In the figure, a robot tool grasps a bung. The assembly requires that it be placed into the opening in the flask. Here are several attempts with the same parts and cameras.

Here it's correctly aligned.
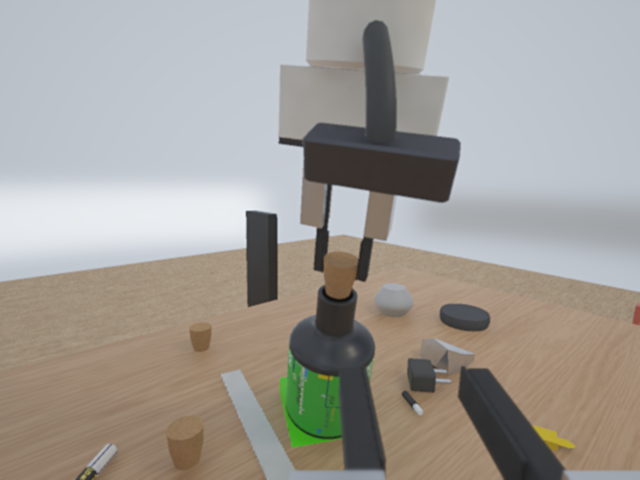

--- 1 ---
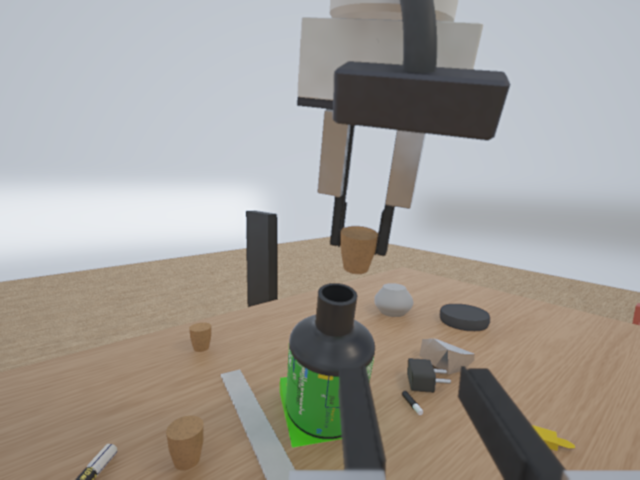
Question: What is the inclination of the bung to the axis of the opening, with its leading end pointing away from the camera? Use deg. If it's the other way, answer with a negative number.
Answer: 0
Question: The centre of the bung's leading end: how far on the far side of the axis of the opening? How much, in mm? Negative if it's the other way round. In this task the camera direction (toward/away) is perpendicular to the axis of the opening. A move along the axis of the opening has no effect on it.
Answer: -4.5
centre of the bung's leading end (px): (355, 268)

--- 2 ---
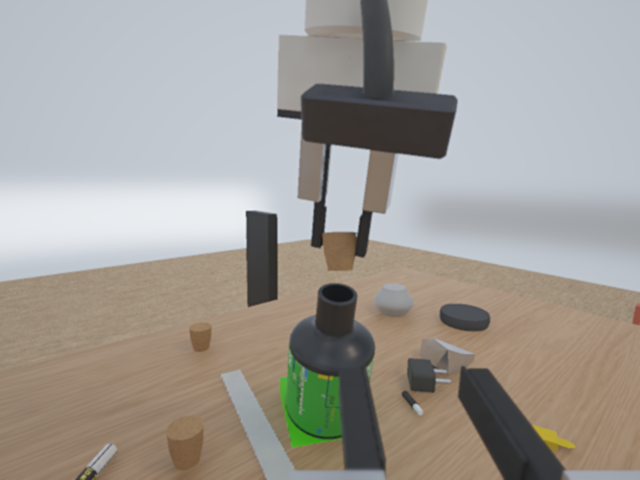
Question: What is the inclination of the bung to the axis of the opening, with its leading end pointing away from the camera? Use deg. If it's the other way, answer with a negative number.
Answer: -28
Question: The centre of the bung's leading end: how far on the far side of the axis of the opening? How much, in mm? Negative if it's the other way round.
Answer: 0.1
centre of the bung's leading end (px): (340, 270)

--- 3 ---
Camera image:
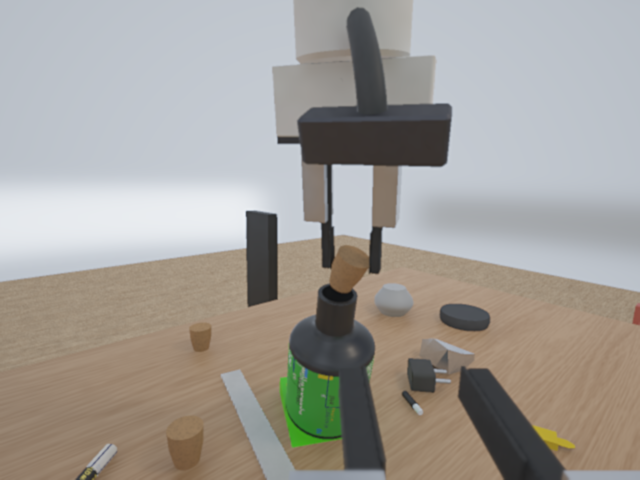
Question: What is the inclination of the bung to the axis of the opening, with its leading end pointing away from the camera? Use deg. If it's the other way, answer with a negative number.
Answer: 7
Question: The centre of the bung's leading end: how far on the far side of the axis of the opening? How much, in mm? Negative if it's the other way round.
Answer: 2.6
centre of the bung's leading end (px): (340, 284)

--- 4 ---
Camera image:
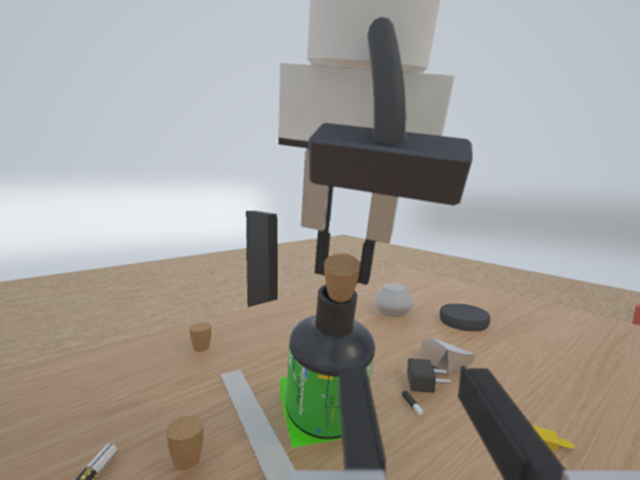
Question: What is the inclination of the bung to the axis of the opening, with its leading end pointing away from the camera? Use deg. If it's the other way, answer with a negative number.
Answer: 11
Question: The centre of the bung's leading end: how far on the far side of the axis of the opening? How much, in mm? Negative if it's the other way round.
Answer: -2.7
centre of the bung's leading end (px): (340, 293)

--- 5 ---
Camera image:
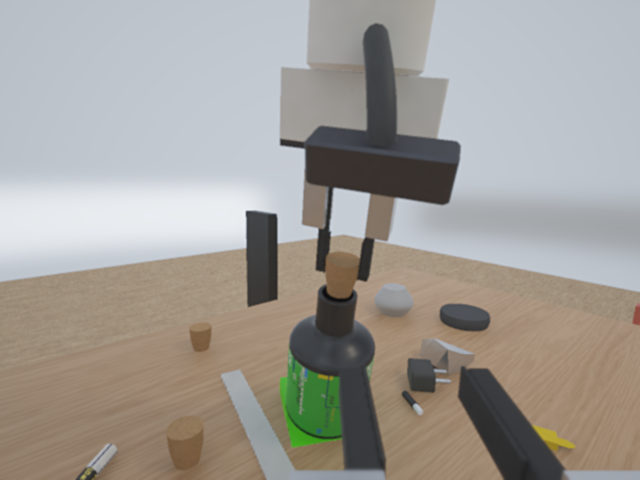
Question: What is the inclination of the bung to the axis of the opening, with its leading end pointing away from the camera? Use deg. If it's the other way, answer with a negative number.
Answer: -1
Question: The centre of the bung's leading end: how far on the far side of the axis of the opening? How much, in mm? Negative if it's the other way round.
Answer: 1.7
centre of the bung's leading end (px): (339, 291)

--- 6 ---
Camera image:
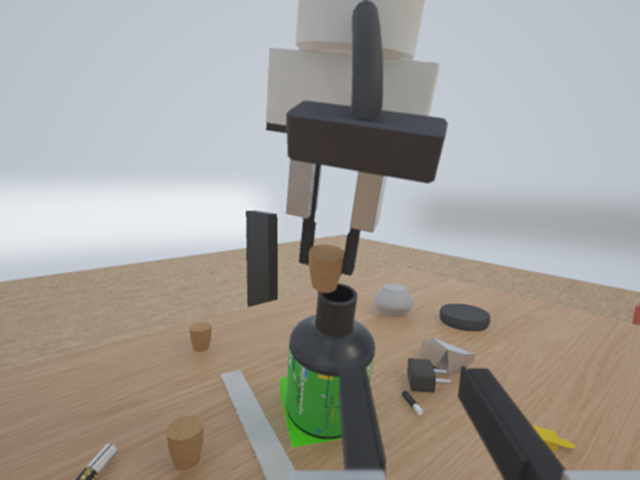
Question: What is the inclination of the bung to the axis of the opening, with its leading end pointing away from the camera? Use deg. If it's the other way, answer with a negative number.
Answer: 0
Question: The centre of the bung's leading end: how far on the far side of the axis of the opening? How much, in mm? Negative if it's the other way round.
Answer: -5.1
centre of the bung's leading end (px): (324, 285)

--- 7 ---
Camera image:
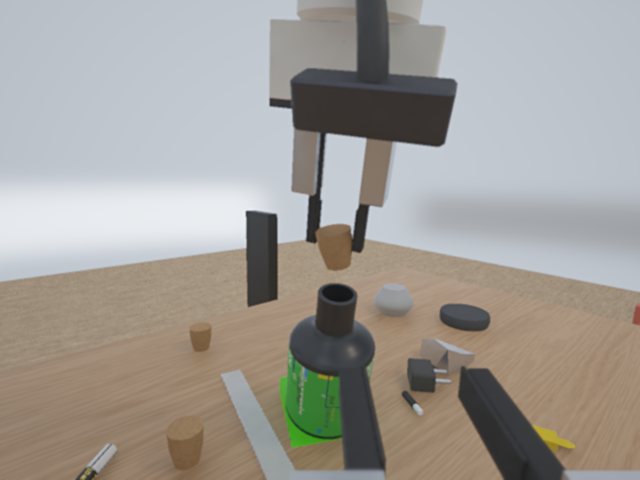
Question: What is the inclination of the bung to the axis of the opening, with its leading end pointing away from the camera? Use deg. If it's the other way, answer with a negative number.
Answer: -4
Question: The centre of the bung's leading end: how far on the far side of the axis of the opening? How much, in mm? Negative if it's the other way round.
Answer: -0.9
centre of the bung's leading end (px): (338, 265)
